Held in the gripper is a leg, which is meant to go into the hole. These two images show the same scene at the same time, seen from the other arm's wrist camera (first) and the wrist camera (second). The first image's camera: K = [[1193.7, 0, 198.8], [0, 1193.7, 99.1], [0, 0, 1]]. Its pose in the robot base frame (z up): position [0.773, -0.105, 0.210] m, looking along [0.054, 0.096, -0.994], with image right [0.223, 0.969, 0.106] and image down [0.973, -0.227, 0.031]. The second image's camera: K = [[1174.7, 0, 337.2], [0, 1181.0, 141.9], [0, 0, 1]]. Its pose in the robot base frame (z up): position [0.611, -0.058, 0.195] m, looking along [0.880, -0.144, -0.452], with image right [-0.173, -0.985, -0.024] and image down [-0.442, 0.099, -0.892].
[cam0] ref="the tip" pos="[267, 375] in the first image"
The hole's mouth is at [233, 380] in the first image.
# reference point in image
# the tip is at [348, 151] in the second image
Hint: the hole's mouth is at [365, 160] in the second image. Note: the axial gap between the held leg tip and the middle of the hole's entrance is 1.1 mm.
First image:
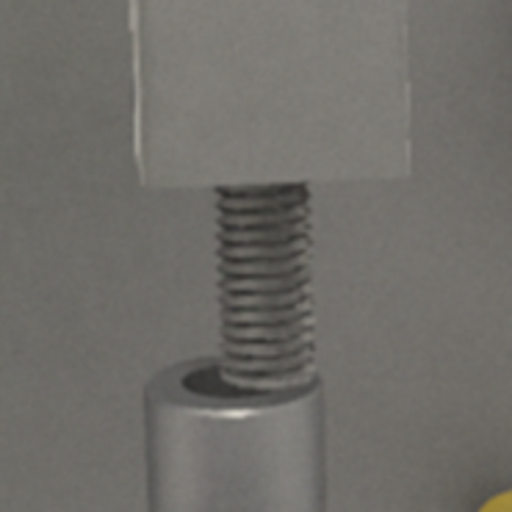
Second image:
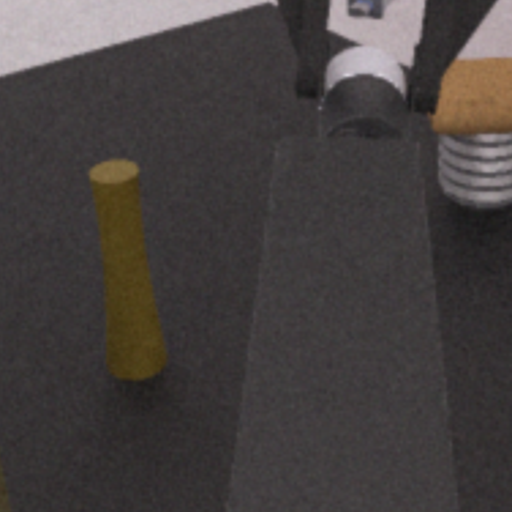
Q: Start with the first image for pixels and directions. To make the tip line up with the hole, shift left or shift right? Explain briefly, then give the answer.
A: Tip at [267, 375], hole at [233, 380]
Gap along the axis ≈ 1.1 mm
Pushed straight in, it lands at [268, 386]
Its miss has a component of 34.8 px right
Scale that way ≈ 9.79 px/mm
Offset = 34.8 / 9.79 = 3.6 mm
=> Left
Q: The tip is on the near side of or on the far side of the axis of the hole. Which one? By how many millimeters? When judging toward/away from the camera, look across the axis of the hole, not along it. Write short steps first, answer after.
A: The first image: tip at [267, 375], hole at [233, 380]
The second image: tip at [348, 151], hole at [365, 160]
Let g be the gap along the axis, d the offset away from the first image's camera, and s the offset to the right in the first image
s ≈ 3.6 mm
In the first image it looks 0.4 mm out along the axis: 0.95 g + 0.32 d = 0.4
In the second image it looks -1.8 mm out along the axis: 0.42 g + 0.9 d - 0.13 s = -1.8
Solving: g = 1.1 mm, d = -2.0 mm
=> Near side, 2.0 mm
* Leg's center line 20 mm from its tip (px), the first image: [262, 179]
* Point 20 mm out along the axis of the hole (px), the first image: [227, 188]
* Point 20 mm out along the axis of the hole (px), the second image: [365, 207]
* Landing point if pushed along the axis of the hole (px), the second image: [348, 148]
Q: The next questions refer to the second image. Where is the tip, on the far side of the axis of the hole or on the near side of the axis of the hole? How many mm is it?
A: Near side, 2.4 mm
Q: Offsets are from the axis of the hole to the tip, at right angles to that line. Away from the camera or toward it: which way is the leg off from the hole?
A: toward
